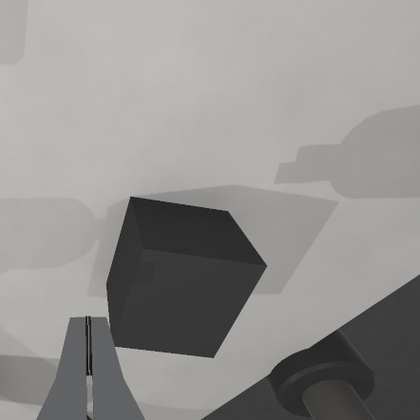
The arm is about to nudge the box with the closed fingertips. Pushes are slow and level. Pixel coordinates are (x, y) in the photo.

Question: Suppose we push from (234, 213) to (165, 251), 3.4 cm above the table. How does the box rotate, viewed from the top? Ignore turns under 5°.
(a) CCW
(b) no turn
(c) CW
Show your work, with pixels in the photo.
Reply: In the photo, it goes mostly left.
The center of mass is at (171, 276).
The push's line passes above the center of mass.
Pushing left, above the center of mass, turns it counterclockwise.
Answer: a
